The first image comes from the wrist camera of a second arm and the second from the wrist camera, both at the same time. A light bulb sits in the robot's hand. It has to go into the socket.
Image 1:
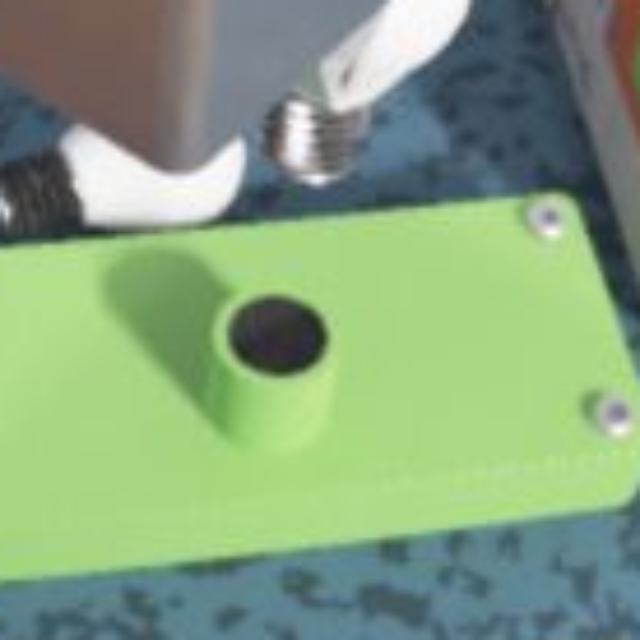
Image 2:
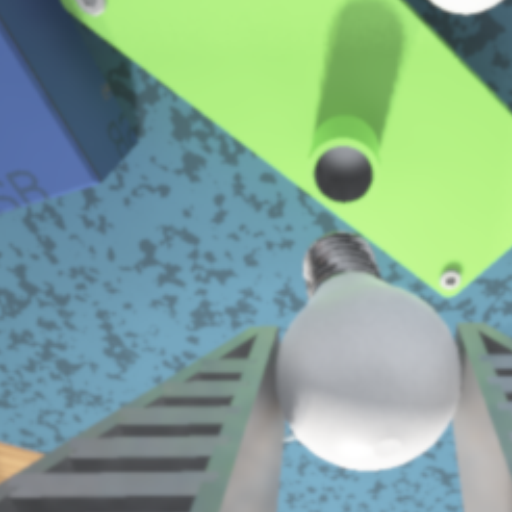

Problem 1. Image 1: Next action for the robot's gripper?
Swing the light bulb's tail end 8° to the left and 7° nearer to the camera, pivoting on its leading end. Then push it straight in.
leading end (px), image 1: [303, 149]
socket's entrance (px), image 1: [277, 335]
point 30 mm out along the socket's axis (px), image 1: [299, 179]
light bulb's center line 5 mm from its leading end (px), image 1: [313, 116]
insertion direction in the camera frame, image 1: [0.00, 0.69, 0.73]
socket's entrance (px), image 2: [343, 175]
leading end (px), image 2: [338, 261]
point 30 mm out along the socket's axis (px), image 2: [339, 245]
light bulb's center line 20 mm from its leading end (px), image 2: [359, 342]
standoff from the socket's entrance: 35.2 mm
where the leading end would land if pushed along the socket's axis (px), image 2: [343, 175]
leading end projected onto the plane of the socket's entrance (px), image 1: [277, 335]
